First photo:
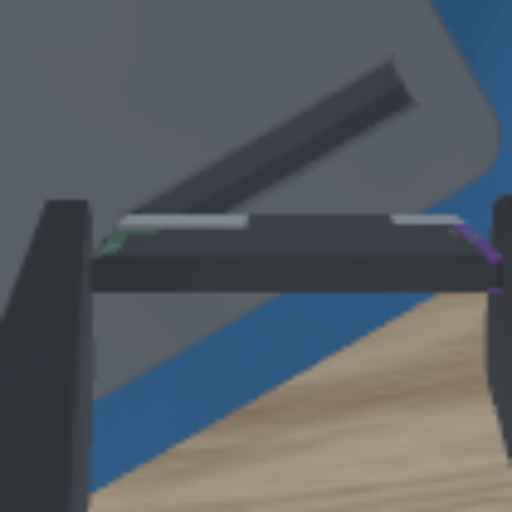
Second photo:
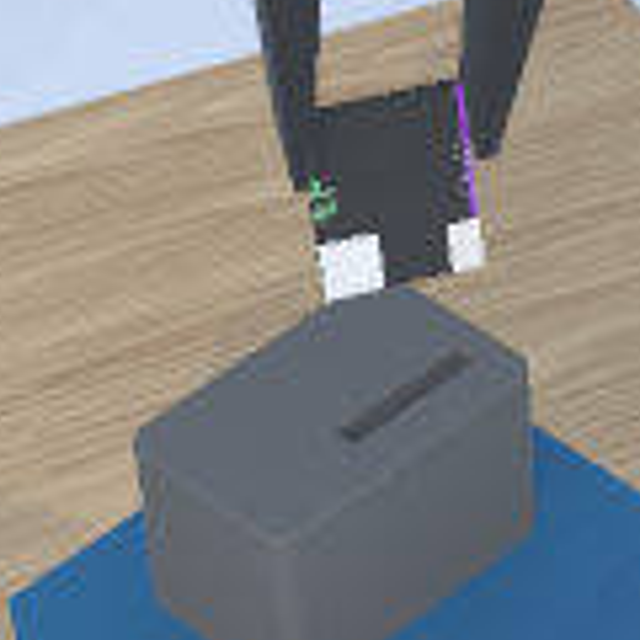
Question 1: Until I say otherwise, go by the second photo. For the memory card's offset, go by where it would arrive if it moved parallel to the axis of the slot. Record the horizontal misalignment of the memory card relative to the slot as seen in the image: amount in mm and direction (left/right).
1.0 mm right

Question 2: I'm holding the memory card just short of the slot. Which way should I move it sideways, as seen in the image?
Left.

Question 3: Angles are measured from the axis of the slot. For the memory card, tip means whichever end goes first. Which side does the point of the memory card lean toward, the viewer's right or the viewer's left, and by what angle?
The viewer's right, 3°

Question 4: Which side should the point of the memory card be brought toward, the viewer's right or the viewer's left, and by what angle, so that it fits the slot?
The viewer's left, 3°

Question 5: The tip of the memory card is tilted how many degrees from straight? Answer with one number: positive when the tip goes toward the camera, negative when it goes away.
+5°

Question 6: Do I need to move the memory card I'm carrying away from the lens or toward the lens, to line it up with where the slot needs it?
I need to move it away from the lens.

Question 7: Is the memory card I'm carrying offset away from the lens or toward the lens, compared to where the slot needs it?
It's offset toward the lens.

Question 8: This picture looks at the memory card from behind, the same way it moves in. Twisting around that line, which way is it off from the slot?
Clockwise.

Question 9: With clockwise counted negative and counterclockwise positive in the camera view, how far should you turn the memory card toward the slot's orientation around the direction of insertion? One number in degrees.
+30°

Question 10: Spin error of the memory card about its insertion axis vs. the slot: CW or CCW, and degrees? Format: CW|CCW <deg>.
CW 30
